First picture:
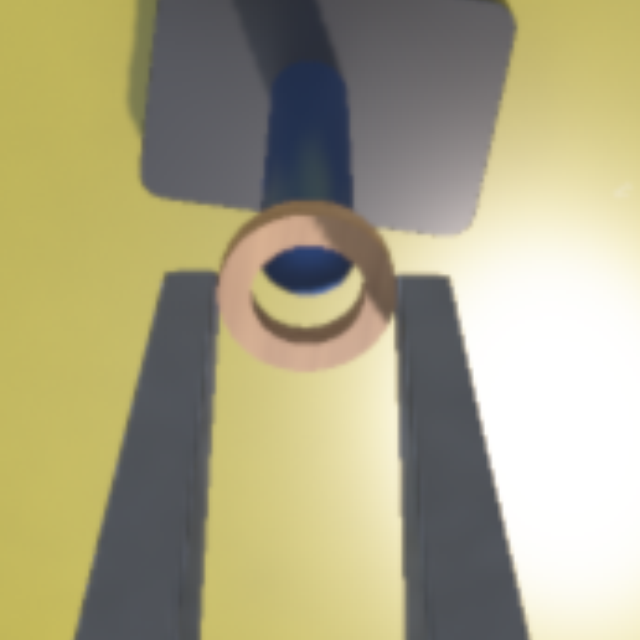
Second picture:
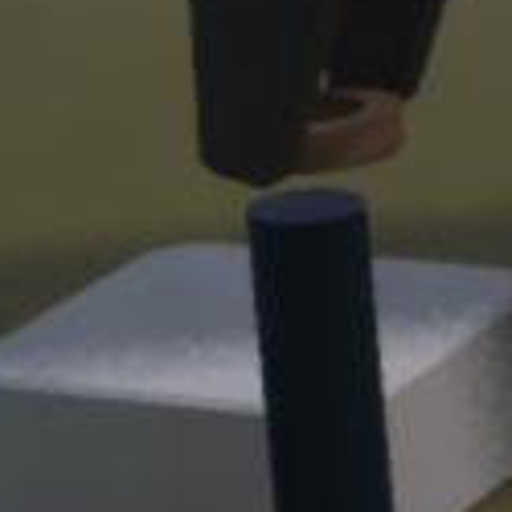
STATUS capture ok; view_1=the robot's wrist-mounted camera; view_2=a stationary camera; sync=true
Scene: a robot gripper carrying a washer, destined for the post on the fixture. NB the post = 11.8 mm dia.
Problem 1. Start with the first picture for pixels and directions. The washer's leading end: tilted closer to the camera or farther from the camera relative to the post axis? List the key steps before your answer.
If it were straight, the washer would be seen about 30° from end-on
It's seen about 28° from end-on
Its rear end leans 30 - 28 = 2° closer to the camera, so its leading end points farther from the camera
=> Farther
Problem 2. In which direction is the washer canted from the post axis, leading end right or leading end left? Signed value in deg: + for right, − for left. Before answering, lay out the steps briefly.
Leading end at [306, 278]
10 mm back along its center line: [310, 322]
If it were straight, that would be at [305, 324]
The difference has a component of 4.1 px right
At about 9.22 px/mm, that's 4.1 / 9.22 = 0.4 mm
Its rear end leans asin(0.4 / 10) = 2° that way, so its leading end points left
=> -2
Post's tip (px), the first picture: [306, 253]
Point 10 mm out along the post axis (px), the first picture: [306, 297]
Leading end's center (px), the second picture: [303, 152]
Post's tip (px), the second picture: [305, 205]
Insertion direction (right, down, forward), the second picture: [0.10, 0.99, 0.11]
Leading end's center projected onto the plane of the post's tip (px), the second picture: [308, 205]
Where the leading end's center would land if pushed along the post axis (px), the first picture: [306, 255]
